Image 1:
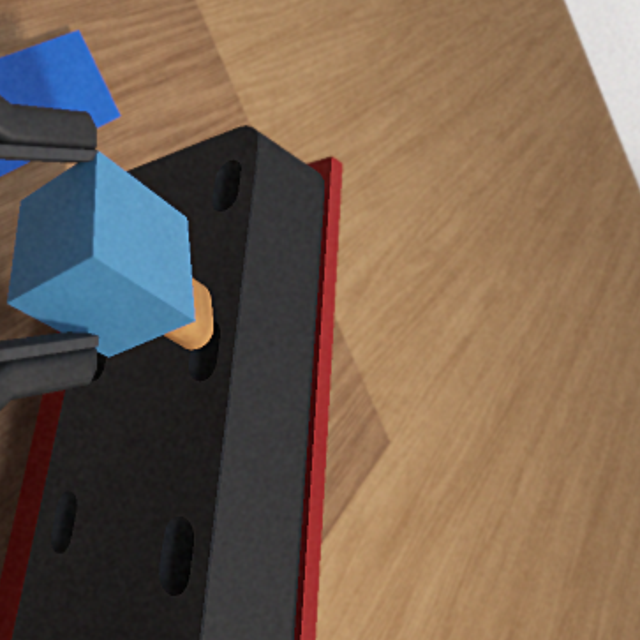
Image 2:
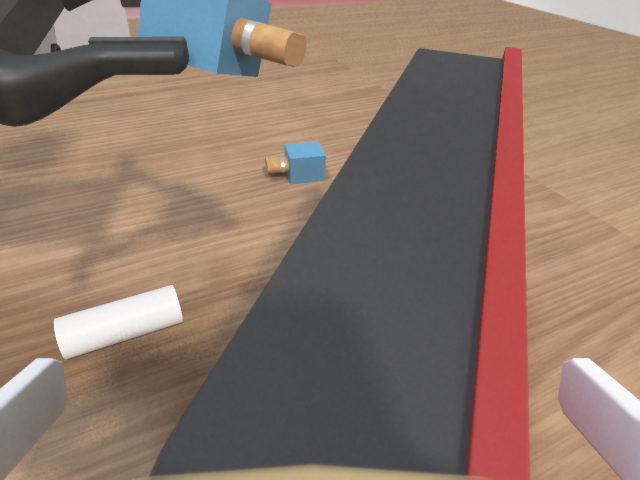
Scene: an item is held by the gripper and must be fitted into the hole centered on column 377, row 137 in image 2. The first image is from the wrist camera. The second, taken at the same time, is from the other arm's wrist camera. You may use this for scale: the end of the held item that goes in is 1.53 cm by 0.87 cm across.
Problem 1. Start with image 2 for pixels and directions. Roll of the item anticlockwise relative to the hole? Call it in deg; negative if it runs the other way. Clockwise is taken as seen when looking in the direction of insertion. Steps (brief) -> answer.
Across its tip, its midline runs from (292, 65) to (299, 34)
Matched to the hole, that would run from (294, 65) to (297, 34)
So it's rolled about 18° anticlockwise
Answer: +18

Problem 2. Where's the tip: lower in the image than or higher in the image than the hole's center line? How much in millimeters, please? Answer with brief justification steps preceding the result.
Tip at (295, 50), hole at (377, 137)
Gap along the axis ≈ 25.1 mm
Pushed straight in, it lands at (386, 62)
Its miss has a component of 75.3 px toward the top of the picture
Scale that way ≈ 3.83 px/mm
Offset = 75.3 / 3.83 = 19.7 mm
Answer: Higher, 19.7 mm

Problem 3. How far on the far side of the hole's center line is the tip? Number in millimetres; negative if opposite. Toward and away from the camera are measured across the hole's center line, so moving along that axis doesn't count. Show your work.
Image 2: tip at (295, 50), hole at (377, 137)
Image 1: tip at (196, 317), hole at (204, 349)
Let g be the gap along the axis, d the offset away from image 2's camera, and s the offset downward in image 2
s ≈ -19.6 mm
In image 2 it looks 26.5 mm out along the axis: 0.99 g - 0.16 d - 0.01 s = 26.5
In image 1 it looks -5.6 mm across the axis (down is positive): -0.77 d + 0.64 s = -5.6
Solving: g = 25.1 mm, d = -9.0 mm
Answer: -9.0

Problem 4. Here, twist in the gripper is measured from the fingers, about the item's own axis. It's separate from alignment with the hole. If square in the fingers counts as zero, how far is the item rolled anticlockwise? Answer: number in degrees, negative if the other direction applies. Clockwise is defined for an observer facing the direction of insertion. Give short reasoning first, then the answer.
Across its tip, its midline runs from (292, 65) to (299, 34)
Square in the fingers, that would run from (295, 64) to (295, 35)
So it's rolled about 30° anticlockwise
Answer: +30

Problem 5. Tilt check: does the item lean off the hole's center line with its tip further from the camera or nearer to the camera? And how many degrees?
Nearer, 2°

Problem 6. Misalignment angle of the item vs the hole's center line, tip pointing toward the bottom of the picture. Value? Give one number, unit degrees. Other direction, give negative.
+7
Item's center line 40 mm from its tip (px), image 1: (60, 230)
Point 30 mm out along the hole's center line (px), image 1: (116, 312)
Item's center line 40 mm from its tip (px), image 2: (173, 16)
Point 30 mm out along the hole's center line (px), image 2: (282, 120)
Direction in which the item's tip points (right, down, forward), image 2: [0.90, 0.35, -0.25]
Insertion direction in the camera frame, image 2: [0.94, 0.23, -0.25]
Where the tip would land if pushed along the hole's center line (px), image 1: (272, 351)
